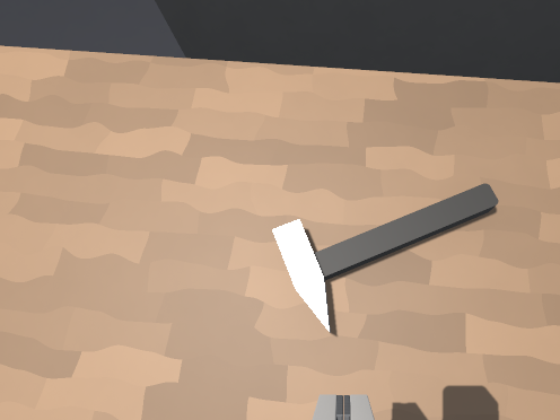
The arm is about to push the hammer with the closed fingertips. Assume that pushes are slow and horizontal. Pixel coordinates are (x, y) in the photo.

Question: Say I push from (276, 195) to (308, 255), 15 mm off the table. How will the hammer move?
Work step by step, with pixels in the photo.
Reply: In the photo, it goes mostly down.
The center of mass is at (314, 264).
The push's line passes through the center of mass.
Pushing down, through the center of mass, slides it with almost no turn.
Answer: It slides along with almost no turn.
